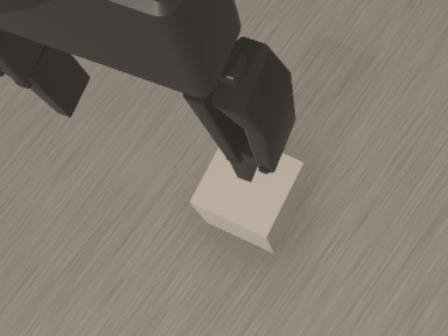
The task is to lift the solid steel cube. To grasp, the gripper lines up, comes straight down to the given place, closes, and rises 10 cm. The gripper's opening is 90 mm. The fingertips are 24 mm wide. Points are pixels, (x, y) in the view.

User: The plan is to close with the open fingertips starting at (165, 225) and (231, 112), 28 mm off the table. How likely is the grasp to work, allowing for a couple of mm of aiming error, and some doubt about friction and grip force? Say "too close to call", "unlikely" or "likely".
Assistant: unlikely
